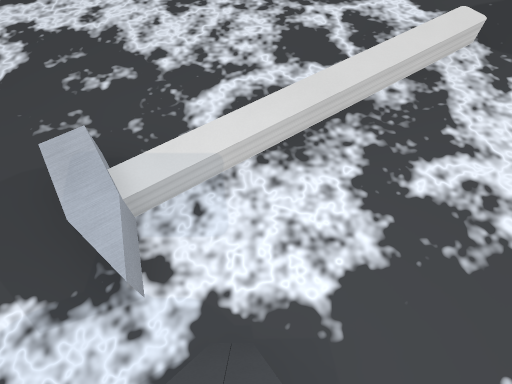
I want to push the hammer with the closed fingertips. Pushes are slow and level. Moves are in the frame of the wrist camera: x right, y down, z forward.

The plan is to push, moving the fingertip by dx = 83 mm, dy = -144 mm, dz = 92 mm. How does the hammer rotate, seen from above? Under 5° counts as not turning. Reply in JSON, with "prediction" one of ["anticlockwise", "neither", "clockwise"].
{"prediction": "anticlockwise"}

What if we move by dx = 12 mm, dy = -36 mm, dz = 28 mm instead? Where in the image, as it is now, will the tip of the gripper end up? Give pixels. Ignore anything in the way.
(264, 234)
